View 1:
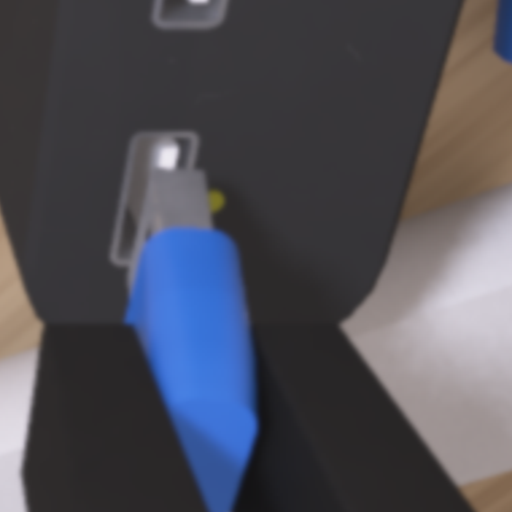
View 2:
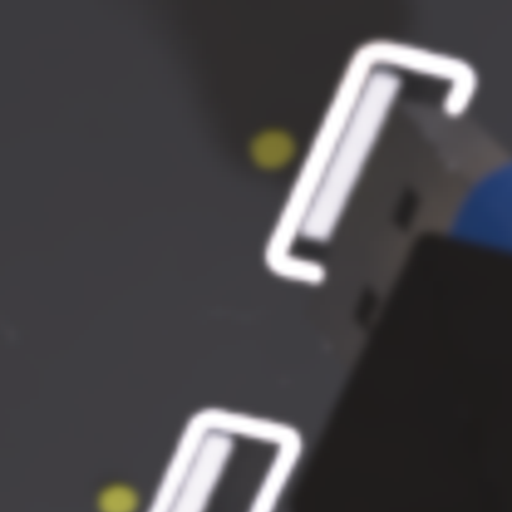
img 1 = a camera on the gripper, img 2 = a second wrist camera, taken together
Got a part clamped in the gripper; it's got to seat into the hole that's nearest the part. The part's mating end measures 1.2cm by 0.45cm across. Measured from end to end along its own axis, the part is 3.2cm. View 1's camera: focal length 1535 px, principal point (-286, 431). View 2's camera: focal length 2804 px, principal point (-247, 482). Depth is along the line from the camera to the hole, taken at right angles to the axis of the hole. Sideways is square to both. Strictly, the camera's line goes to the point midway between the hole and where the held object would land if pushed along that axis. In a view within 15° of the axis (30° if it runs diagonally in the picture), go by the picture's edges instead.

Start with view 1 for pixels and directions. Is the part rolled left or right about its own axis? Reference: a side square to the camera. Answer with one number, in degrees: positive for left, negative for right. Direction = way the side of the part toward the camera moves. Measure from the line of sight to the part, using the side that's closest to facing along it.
-15.1
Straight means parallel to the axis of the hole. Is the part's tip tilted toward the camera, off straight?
Yes.
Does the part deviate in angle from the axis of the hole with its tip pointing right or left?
right
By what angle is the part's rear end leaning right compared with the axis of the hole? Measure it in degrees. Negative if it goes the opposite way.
-11.2
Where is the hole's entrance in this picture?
(153, 200)
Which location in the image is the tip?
(165, 224)
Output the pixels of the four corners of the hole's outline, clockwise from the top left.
(137, 137), (192, 137), (168, 259), (115, 259)
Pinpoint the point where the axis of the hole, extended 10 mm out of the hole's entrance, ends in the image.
(180, 255)
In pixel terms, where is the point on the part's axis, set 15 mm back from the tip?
(176, 333)
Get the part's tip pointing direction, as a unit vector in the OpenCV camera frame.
[0.15, -0.68, 0.72]
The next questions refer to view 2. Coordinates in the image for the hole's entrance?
(368, 170)
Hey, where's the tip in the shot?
(384, 214)
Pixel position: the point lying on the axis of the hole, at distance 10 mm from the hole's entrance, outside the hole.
(405, 275)
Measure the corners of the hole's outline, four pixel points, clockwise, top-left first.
(371, 53), (463, 76), (365, 280), (278, 259)
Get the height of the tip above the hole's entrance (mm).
4.5
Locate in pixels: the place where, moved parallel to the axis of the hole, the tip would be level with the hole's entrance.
(368, 168)
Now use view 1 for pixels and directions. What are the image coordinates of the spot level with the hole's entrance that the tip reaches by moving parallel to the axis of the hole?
(153, 200)
